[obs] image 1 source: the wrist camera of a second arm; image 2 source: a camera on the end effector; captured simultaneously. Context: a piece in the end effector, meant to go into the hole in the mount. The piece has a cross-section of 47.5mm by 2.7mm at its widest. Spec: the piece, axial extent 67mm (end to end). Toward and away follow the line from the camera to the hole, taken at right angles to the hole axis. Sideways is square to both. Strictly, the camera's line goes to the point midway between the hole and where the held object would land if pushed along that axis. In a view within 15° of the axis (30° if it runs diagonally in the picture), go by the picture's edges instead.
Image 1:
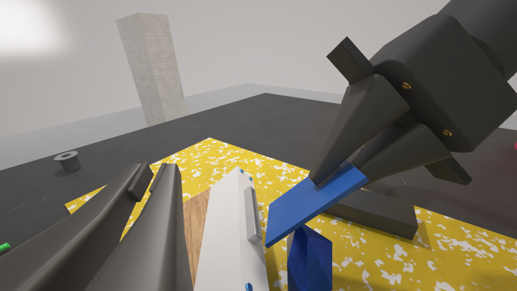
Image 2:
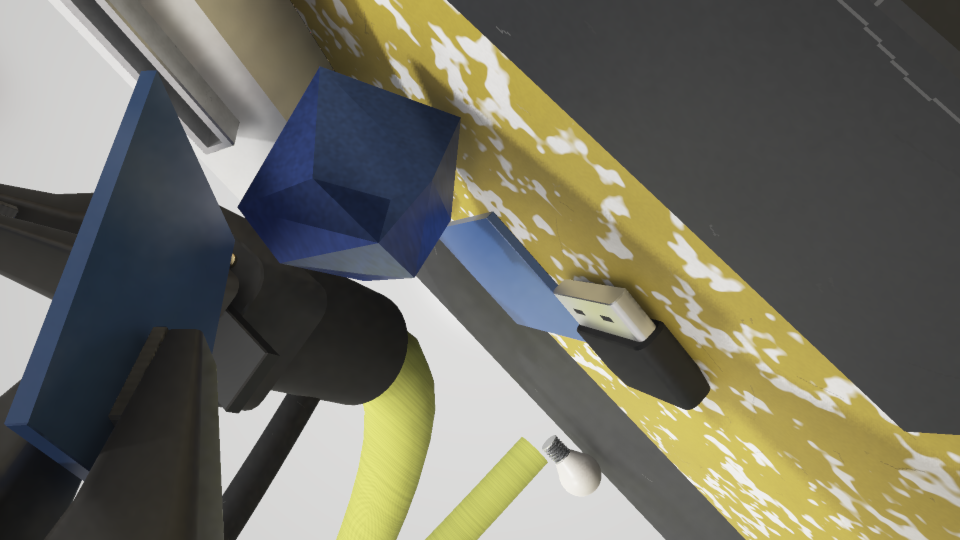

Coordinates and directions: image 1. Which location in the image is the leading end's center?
[268, 222]

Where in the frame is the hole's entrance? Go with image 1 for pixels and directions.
[255, 208]

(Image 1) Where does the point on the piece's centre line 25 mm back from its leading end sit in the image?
[297, 202]

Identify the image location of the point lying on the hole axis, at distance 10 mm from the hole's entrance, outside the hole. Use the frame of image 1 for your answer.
[265, 201]

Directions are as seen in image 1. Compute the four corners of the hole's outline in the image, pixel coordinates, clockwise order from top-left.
[251, 187], [254, 190], [260, 235], [257, 233]

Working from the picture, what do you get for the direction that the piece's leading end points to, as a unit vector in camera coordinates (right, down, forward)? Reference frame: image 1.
[-0.75, 0.62, 0.22]

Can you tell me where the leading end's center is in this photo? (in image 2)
[194, 166]

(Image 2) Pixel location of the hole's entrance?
[133, 56]

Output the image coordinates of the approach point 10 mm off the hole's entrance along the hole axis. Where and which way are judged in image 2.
[120, 89]

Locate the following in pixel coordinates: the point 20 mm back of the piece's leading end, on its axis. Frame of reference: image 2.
[174, 241]

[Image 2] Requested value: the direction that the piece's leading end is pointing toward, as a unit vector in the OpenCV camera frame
[-0.07, -0.80, 0.60]

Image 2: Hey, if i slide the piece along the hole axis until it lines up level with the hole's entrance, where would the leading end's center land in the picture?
[203, 135]

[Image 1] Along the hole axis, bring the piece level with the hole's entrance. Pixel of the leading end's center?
[257, 230]

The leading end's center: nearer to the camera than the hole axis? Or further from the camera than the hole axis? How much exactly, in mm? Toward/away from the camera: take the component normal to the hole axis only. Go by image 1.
nearer, 16.3 mm

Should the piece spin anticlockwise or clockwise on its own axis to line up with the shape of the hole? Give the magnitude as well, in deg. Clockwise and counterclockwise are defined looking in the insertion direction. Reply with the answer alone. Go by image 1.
anticlockwise, 19°

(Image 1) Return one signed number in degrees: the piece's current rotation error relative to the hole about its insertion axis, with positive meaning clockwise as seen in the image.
19

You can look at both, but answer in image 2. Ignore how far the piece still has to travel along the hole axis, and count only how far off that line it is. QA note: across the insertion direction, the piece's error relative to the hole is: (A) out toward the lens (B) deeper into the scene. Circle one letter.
B

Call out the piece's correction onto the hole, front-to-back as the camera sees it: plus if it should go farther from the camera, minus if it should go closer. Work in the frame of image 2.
-13.5 mm
